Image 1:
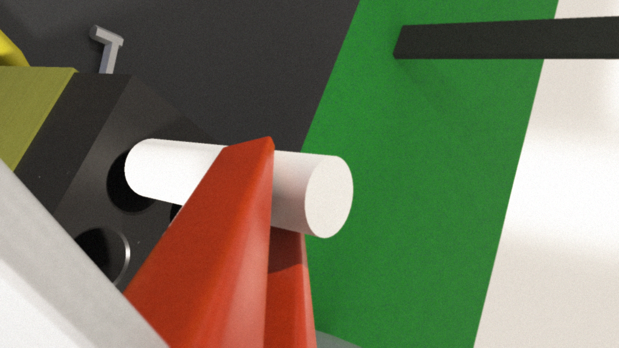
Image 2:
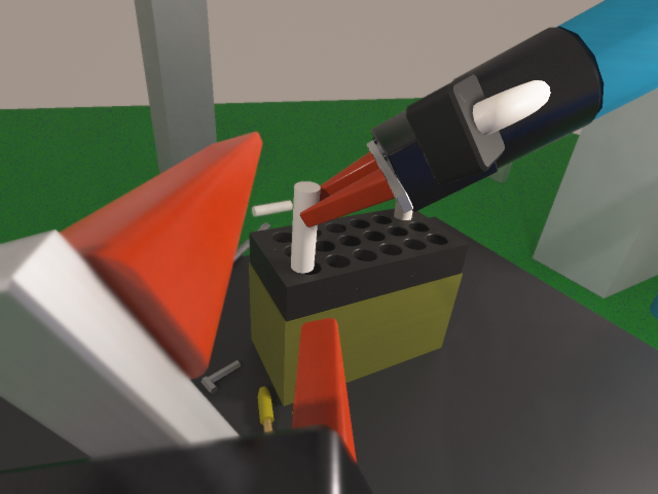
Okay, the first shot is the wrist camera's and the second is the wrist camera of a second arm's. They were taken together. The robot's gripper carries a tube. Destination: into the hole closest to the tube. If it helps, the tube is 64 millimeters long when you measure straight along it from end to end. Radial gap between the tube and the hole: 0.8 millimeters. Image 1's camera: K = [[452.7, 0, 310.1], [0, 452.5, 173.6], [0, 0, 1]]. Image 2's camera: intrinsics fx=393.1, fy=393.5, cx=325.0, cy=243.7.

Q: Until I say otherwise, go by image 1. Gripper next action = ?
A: Tilt the tube's back end 3 deg away from the camera, pivoting on its tip. Shift the tube 4.6 mm down in the image and 2.0 mm toward the camera. Then push it straight in.
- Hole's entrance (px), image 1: (138, 181)
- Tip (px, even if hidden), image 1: (150, 167)
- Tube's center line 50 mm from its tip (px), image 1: (278, 188)
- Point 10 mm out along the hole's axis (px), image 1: (160, 186)
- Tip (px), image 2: (302, 267)
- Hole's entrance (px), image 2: (308, 267)
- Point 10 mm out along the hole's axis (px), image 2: (309, 255)
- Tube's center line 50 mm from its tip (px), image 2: (306, 206)
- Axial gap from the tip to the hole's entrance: 0.7 mm
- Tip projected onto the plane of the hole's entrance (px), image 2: (302, 267)
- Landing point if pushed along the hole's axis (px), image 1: (148, 167)
